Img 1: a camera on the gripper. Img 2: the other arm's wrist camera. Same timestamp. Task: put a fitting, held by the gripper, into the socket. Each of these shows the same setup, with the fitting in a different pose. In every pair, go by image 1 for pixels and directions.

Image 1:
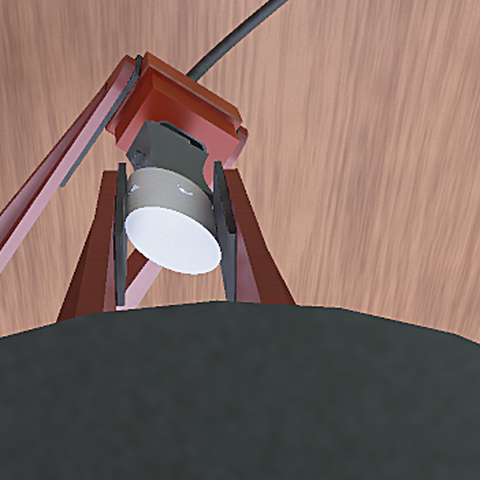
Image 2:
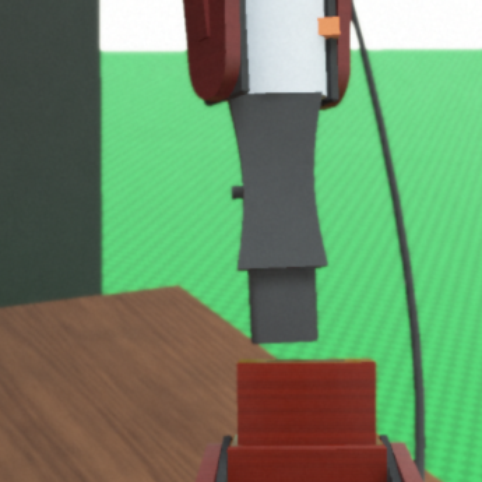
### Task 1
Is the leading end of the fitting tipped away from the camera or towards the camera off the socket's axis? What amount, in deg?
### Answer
1° away
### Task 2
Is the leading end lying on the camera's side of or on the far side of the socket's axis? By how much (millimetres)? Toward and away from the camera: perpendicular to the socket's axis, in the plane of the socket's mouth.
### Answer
2.5 mm to the camera's side
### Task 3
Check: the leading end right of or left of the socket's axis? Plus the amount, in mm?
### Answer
2.1 mm left
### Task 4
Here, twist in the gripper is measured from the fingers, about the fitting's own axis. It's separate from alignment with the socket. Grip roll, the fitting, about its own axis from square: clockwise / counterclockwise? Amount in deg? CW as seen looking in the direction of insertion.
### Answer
30° clockwise

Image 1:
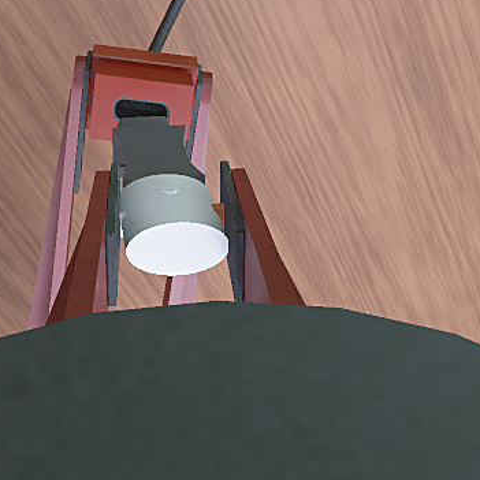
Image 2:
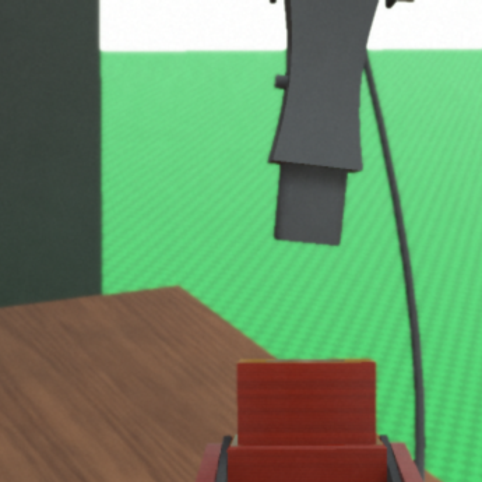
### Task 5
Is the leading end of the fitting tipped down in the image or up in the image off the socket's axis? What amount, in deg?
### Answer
4° up
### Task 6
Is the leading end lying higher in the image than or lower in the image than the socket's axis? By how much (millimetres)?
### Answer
2.1 mm higher
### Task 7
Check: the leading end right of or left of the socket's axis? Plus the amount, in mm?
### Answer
0.6 mm right
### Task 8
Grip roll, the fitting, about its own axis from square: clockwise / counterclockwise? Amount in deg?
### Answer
0°

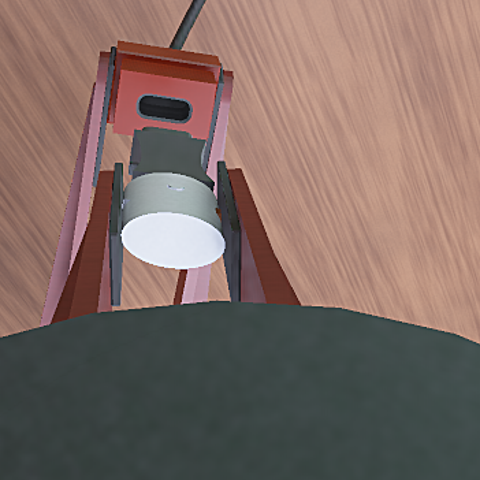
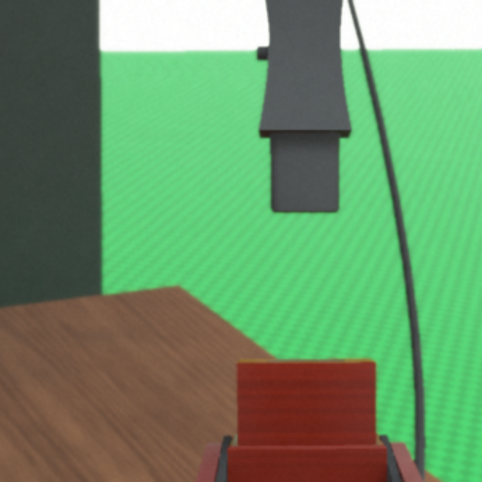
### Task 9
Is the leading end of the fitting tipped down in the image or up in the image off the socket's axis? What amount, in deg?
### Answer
0°
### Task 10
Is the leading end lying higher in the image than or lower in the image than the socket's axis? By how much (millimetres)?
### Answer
0.0 mm
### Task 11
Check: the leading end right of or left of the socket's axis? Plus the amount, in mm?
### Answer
0.0 mm
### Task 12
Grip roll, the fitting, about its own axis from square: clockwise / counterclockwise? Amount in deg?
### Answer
10° clockwise

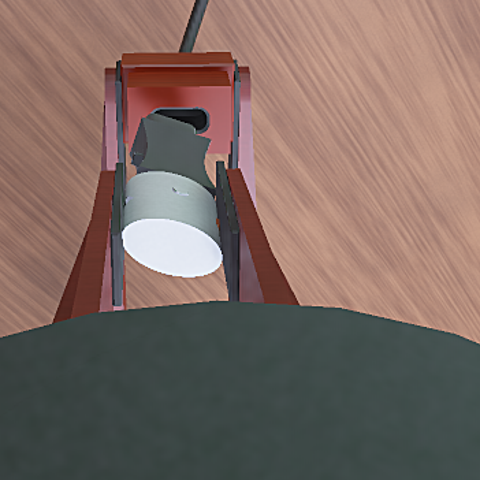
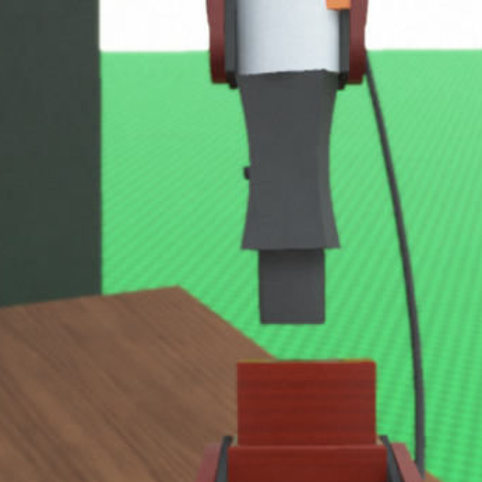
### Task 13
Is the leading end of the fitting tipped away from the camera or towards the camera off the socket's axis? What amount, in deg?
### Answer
2° towards
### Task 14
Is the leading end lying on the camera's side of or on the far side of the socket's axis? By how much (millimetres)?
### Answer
0.5 mm to the camera's side
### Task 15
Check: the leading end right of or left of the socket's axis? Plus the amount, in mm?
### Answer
2.0 mm left
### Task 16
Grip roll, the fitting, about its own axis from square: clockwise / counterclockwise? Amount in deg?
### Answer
19° clockwise
